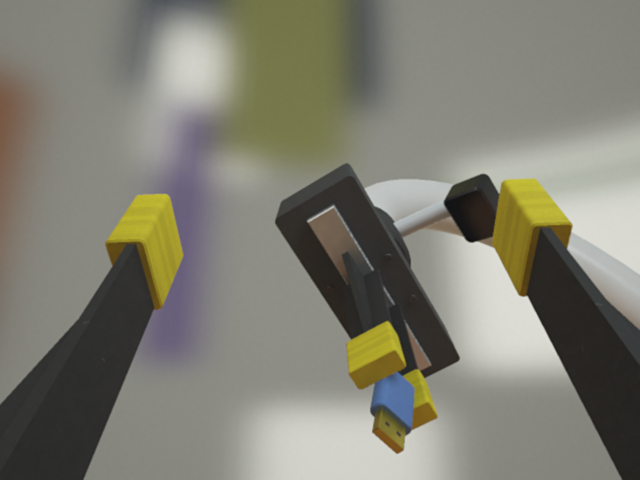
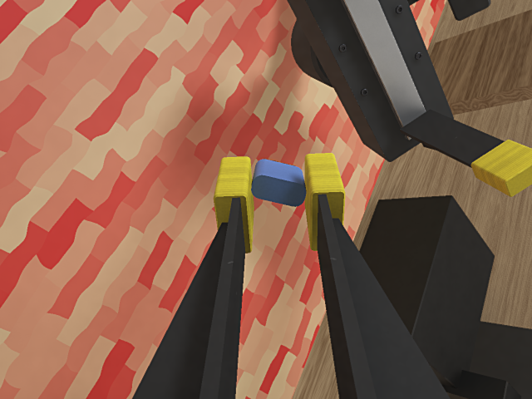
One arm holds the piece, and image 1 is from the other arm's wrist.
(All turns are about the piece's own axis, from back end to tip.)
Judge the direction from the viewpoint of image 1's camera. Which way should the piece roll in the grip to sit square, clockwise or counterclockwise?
clockwise
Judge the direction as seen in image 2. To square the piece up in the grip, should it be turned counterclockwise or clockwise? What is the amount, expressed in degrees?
counterclockwise, 16°
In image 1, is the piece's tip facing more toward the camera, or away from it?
toward
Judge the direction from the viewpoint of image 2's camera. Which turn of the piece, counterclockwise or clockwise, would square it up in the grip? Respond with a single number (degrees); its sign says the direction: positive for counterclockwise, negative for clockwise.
16
